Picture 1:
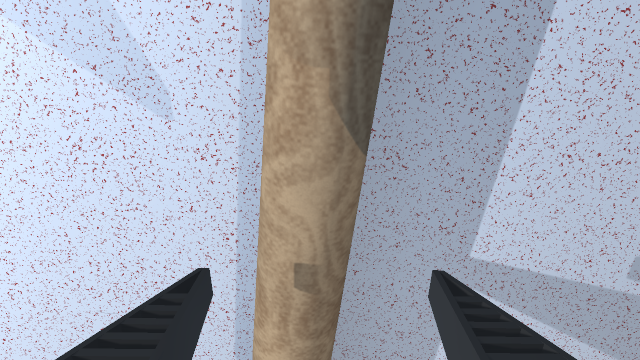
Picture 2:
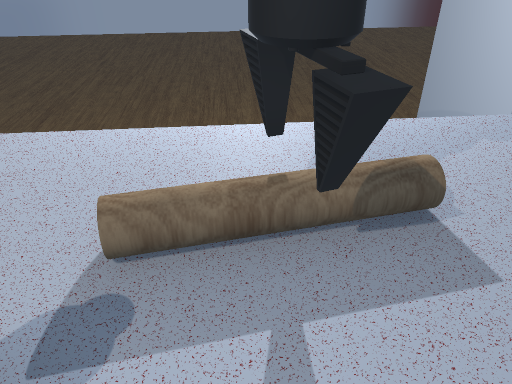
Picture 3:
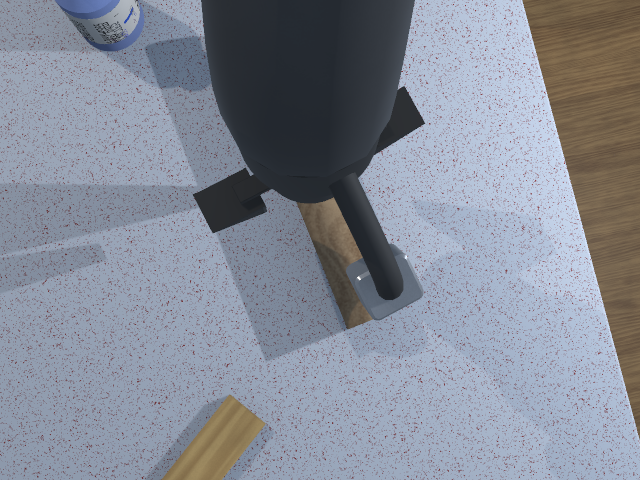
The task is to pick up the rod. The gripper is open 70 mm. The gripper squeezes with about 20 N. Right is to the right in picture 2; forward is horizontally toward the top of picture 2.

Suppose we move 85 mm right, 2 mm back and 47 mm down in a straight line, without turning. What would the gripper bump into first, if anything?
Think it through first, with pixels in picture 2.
Path of the gripper's tip: [297, 158] to [424, 222]
Height above the table: 53 mm to 6 mm
After 52 mm, a finger hits the rod at [333, 170].
Answer: The rod
